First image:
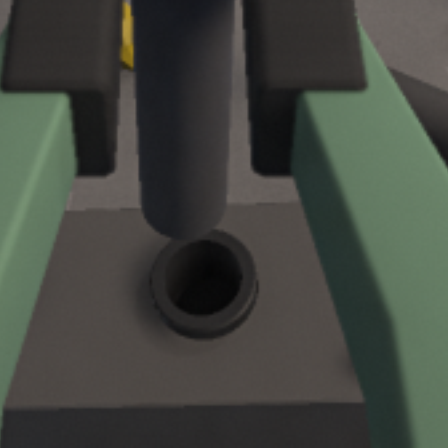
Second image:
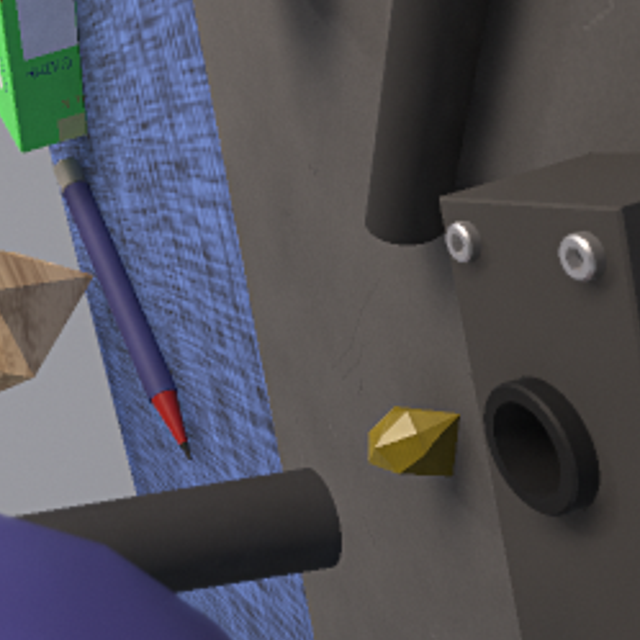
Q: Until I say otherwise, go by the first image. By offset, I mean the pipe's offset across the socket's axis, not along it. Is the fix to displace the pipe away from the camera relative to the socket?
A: Yes

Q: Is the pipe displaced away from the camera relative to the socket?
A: No

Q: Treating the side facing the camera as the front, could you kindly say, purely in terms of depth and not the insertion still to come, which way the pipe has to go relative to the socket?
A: Toward the back

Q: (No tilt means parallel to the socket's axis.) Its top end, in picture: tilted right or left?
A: right

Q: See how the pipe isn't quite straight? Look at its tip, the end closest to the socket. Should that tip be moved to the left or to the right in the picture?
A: Right
